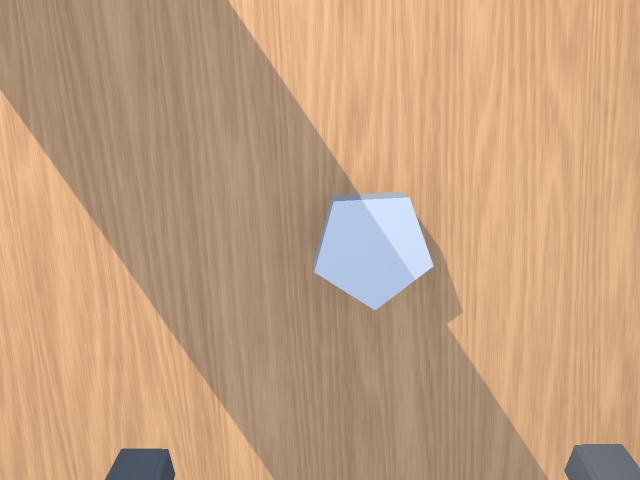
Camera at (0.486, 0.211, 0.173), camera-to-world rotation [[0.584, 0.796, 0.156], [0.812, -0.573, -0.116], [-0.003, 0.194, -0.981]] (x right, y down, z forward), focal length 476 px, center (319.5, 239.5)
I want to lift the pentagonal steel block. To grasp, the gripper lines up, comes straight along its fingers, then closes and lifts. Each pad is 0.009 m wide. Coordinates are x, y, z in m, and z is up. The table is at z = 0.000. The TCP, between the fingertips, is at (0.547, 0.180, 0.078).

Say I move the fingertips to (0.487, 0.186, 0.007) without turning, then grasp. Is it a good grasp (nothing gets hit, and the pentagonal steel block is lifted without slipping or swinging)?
No.
